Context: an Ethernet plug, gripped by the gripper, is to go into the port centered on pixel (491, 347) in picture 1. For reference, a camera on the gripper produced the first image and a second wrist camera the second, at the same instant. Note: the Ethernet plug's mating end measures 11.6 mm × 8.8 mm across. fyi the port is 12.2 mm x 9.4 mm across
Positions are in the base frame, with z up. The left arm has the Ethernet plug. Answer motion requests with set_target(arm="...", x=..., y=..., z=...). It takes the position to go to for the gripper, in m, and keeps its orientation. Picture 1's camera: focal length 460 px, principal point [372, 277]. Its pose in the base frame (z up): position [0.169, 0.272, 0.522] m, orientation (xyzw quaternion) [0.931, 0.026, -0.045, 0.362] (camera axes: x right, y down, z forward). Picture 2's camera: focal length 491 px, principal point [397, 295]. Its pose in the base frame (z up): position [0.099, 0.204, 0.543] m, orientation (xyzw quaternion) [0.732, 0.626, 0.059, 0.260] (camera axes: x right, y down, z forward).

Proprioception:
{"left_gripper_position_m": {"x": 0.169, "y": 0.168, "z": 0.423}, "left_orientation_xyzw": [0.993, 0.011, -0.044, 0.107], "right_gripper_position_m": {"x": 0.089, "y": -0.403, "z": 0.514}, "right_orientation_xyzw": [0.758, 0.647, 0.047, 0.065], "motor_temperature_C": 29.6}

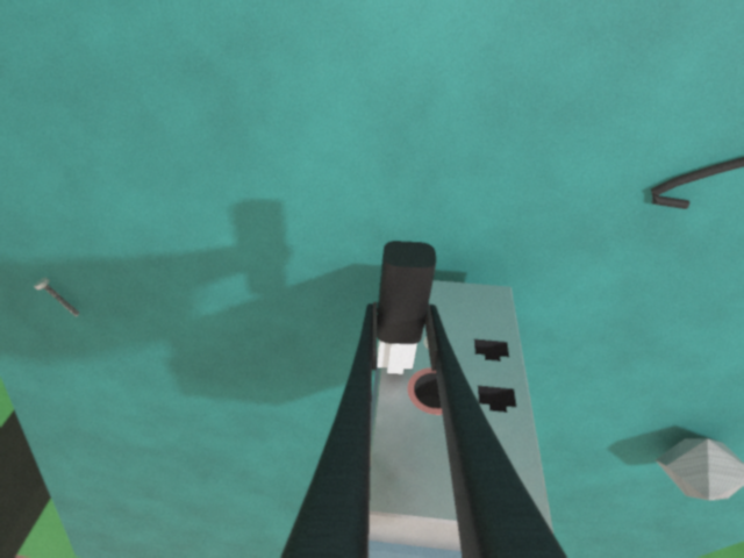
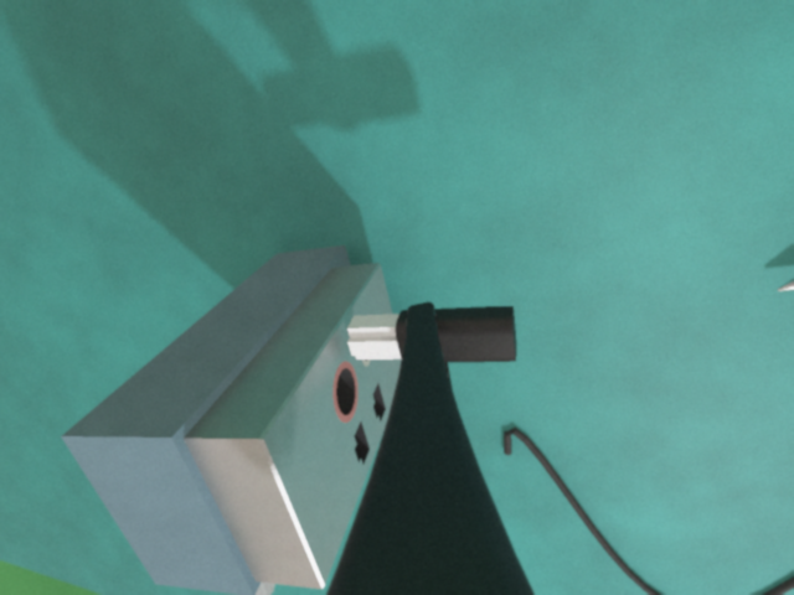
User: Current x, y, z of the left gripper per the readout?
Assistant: {"x": 0.169, "y": 0.168, "z": 0.423}
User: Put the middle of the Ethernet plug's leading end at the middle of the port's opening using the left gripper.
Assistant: set_target(arm="left", x=0.204, y=0.164, z=0.410)
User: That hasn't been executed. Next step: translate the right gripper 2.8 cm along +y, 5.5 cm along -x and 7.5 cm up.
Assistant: set_target(arm="right", x=0.034, y=-0.375, z=0.589)
